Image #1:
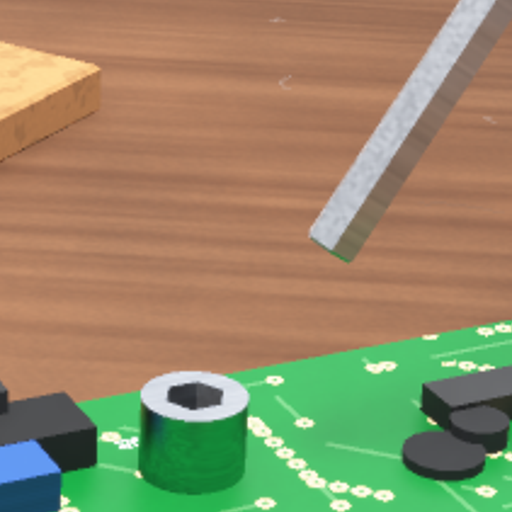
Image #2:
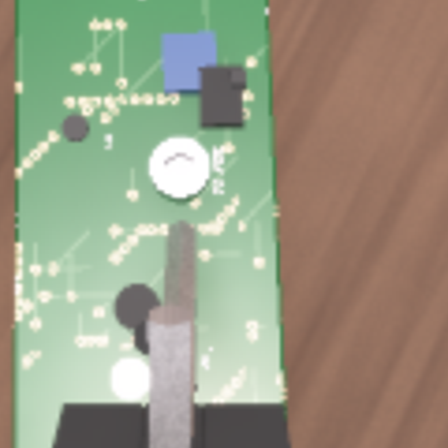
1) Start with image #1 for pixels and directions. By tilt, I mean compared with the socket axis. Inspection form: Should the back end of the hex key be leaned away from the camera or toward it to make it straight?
The back end should be leaned 17° toward the camera.
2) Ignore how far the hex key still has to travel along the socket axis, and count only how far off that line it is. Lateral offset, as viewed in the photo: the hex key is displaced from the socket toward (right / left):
Right
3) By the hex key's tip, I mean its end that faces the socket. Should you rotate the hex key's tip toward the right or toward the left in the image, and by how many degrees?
Toward the right, 30°
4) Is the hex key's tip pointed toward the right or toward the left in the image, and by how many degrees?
Toward the left, 30°
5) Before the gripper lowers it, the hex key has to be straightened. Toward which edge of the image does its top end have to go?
Left
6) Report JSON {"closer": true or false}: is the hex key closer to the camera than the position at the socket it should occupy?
{"closer": false}
